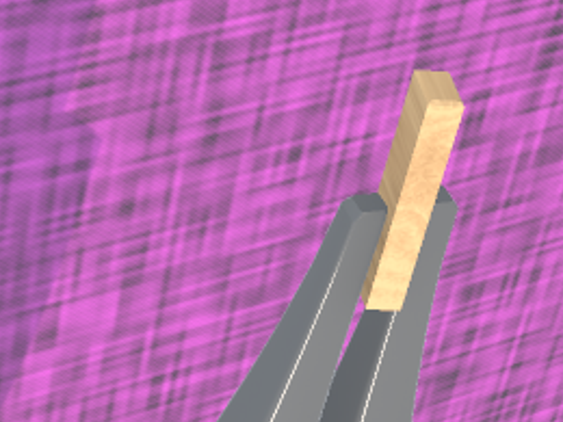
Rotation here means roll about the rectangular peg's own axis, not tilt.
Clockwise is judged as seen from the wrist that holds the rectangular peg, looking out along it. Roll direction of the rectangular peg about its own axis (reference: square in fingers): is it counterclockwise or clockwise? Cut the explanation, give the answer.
Counterclockwise
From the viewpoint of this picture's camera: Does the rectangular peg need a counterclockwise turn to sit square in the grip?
Yes
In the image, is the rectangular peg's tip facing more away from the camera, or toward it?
Toward
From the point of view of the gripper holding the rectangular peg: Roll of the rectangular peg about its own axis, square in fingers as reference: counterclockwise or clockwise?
Counterclockwise
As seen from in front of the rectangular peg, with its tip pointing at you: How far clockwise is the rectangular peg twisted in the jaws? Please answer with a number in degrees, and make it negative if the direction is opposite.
14
